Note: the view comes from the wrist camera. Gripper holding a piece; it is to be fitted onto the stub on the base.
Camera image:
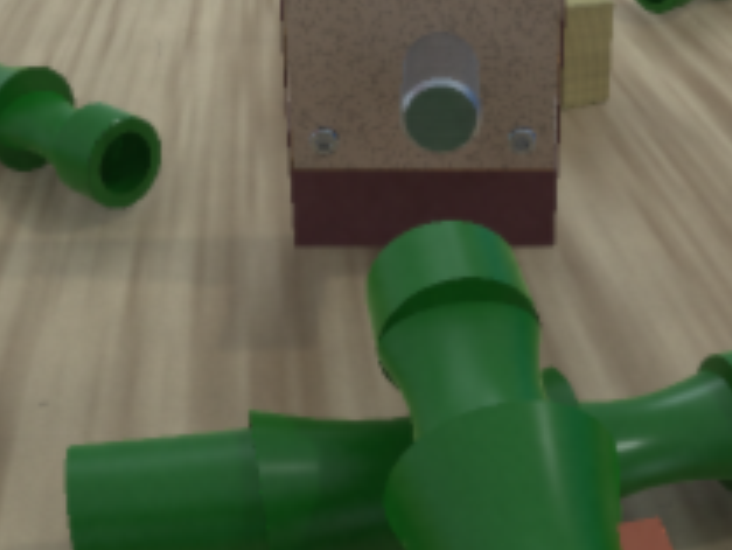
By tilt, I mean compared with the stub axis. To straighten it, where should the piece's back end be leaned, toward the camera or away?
It should be leaned toward the camera.
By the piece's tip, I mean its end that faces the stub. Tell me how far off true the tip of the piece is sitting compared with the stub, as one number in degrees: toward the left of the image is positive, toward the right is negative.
10°
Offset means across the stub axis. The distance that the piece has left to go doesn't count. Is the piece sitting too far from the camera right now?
Yes
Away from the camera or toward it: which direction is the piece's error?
Away from the camera.
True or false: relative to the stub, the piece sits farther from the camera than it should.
True
